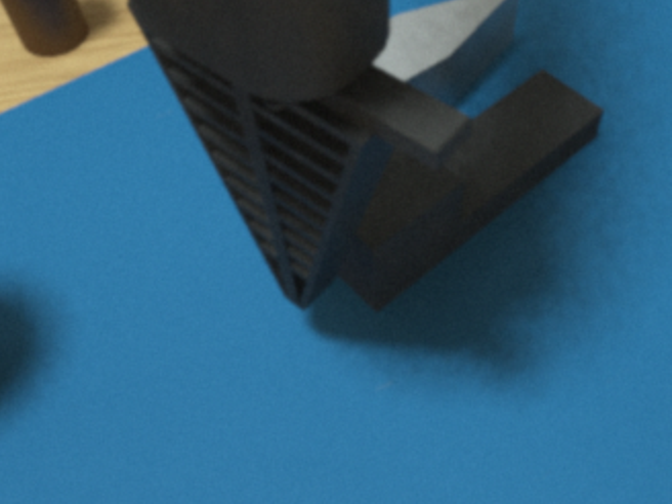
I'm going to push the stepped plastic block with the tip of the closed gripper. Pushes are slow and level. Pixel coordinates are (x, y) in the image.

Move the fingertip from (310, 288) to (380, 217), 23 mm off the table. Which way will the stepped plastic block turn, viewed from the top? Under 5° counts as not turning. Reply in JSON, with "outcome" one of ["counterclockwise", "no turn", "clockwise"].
{"outcome": "no turn"}
